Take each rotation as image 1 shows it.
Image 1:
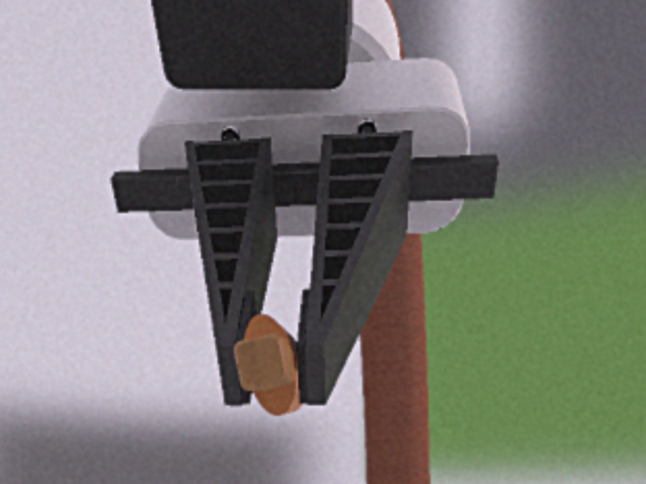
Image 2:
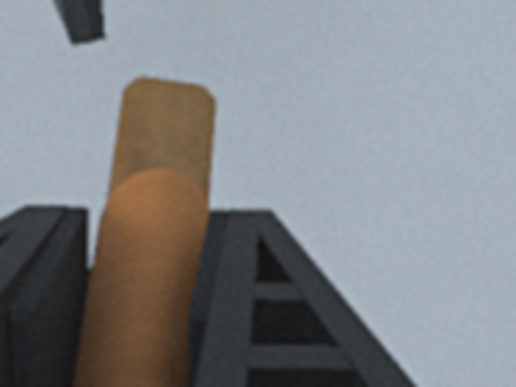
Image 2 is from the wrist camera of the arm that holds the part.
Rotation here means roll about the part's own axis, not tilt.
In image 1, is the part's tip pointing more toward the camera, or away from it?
toward
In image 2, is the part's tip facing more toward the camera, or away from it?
away
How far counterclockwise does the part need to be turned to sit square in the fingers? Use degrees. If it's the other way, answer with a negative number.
-11.1
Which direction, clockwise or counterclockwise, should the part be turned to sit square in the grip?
clockwise
